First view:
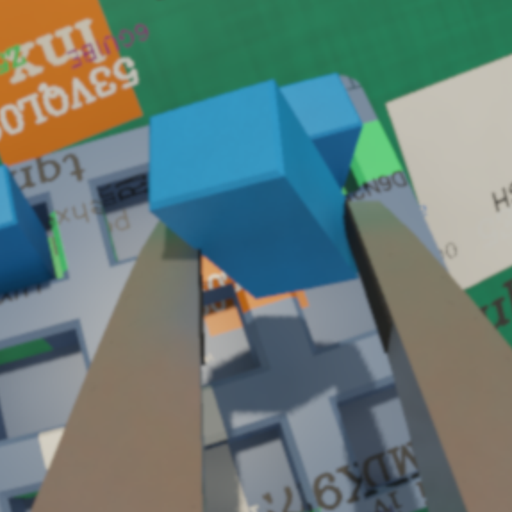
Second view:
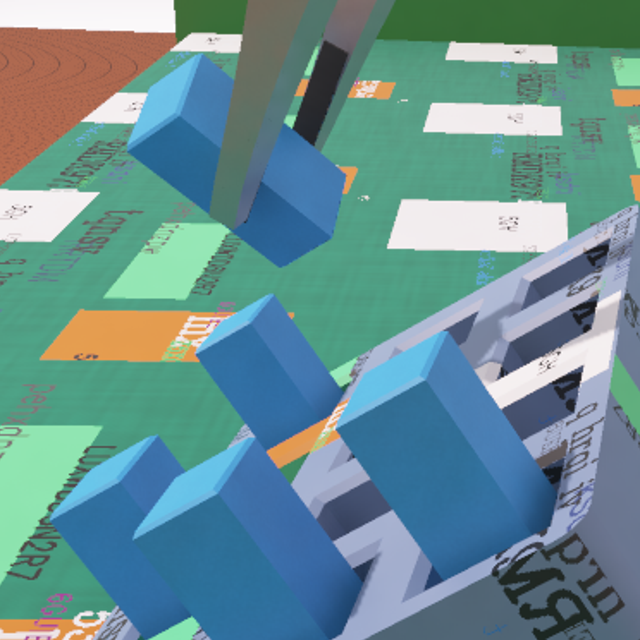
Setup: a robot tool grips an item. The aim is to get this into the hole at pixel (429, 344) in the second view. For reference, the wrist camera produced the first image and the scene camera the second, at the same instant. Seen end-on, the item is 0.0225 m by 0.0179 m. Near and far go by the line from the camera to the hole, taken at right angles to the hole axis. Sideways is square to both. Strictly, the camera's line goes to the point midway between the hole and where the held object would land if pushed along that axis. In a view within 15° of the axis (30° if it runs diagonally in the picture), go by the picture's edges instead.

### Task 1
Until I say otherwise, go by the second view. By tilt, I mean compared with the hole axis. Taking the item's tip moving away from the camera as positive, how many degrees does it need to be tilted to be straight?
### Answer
-18.1°

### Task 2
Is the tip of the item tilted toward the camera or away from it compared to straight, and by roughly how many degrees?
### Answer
Away from the camera, 18.1°

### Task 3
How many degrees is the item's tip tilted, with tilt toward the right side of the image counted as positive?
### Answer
15.5°

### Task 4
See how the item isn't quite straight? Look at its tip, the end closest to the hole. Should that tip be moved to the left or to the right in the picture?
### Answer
Left

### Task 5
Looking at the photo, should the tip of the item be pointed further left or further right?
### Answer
It should be pointed further left.

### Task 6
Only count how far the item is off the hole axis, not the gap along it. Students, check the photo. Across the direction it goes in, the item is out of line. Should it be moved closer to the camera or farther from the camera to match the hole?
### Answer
Farther

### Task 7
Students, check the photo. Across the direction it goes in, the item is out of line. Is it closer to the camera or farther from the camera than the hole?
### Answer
Closer

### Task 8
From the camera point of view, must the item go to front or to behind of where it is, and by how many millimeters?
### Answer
To behind, 19.0 mm

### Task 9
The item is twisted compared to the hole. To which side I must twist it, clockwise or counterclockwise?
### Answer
Counterclockwise

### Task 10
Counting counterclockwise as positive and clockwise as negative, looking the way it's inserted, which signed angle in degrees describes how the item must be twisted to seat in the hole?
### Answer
14.4°

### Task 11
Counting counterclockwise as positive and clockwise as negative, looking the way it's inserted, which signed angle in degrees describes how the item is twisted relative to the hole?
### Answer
-14.4°

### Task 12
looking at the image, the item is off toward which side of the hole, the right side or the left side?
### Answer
the left side

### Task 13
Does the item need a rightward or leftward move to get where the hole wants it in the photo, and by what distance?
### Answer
Rightward, 6.3 mm
